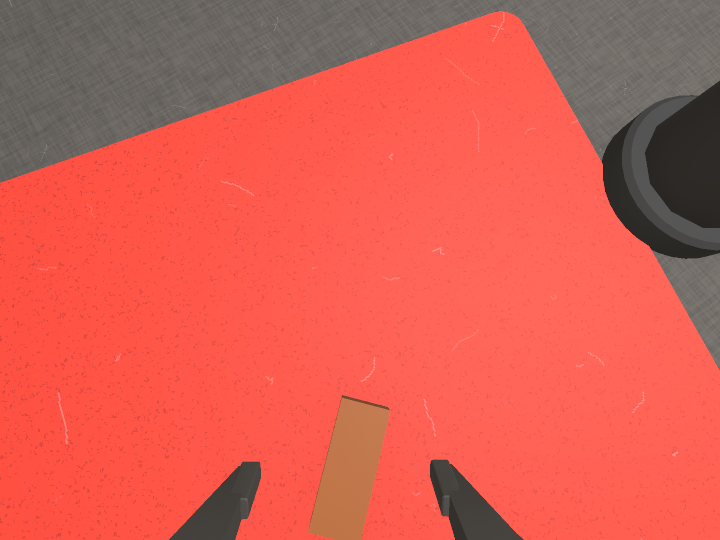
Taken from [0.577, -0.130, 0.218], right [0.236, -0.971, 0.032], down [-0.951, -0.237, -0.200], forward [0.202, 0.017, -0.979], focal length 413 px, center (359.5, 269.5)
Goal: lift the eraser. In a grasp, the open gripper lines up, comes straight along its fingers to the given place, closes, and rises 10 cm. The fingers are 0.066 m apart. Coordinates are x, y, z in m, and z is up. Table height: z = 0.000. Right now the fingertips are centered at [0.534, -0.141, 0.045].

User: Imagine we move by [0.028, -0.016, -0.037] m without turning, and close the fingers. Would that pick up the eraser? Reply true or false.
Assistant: false

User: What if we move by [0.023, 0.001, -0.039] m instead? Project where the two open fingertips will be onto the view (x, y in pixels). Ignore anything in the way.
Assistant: [289, 398] and [422, 398]
